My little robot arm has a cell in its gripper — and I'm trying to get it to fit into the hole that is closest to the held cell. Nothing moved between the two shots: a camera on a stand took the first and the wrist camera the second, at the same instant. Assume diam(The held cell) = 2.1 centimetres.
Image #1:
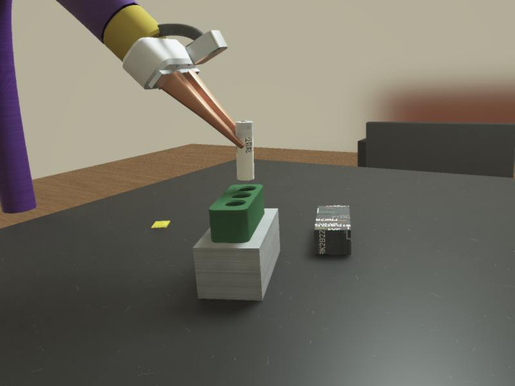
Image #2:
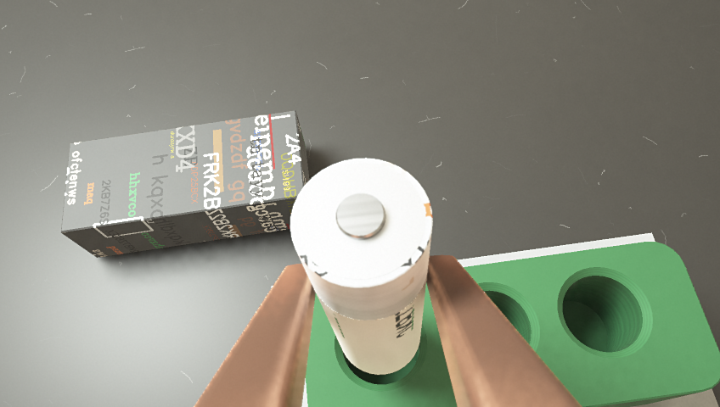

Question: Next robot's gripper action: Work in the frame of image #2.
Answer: It's lined up and straight, so slide it straight in.

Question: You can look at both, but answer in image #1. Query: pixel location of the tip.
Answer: (245, 178)

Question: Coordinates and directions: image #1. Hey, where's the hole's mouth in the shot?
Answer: (246, 188)

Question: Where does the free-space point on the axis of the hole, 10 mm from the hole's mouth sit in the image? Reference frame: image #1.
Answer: (245, 180)

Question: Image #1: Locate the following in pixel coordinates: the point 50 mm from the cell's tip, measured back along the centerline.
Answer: (244, 138)

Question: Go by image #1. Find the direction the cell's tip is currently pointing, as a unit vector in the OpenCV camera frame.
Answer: [0.02, 0.97, 0.24]

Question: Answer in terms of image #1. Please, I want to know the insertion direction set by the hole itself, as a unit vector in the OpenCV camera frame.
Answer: [0.06, 0.97, 0.25]

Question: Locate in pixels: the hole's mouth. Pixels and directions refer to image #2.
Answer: (380, 342)

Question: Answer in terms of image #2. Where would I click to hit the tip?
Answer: (379, 333)

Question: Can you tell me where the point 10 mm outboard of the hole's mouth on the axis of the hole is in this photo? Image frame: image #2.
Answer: (379, 335)

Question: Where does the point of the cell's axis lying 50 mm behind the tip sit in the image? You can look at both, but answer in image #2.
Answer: (368, 265)

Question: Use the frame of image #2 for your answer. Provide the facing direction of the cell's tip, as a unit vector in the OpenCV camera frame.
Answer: [0.07, 0.45, 0.89]

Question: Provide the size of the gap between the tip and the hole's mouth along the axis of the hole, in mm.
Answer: 12.2 mm

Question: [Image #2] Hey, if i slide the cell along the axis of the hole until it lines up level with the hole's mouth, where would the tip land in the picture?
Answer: (380, 342)

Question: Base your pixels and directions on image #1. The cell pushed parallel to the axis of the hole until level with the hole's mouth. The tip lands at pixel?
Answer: (246, 188)
